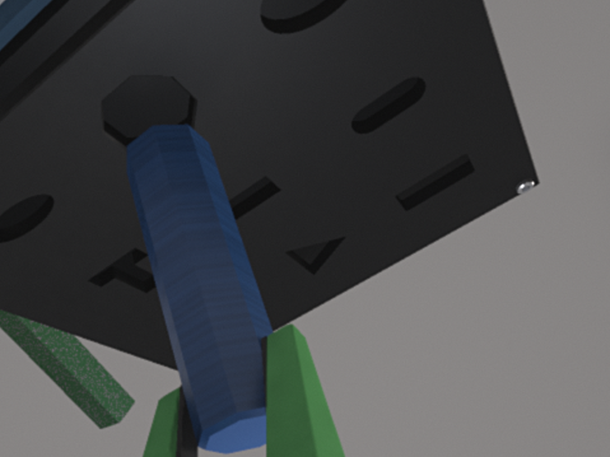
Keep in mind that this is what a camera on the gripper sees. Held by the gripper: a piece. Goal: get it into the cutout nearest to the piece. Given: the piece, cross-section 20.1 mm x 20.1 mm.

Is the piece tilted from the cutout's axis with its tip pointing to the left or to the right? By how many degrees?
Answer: Left, 1°

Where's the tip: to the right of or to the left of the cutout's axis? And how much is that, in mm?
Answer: Right, 2 mm

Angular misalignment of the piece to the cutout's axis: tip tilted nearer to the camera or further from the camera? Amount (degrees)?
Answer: Further, 1°

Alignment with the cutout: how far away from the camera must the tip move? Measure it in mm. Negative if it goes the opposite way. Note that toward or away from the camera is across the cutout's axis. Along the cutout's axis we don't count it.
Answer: -2

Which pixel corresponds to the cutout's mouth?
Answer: (149, 117)

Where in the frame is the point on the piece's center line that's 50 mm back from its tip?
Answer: (216, 321)

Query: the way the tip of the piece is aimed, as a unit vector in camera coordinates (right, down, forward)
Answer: [-0.29, -0.87, 0.39]

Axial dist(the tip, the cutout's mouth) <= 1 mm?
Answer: No

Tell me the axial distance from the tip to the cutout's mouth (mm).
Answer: 12 mm

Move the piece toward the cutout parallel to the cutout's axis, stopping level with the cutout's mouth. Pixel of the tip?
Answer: (157, 120)
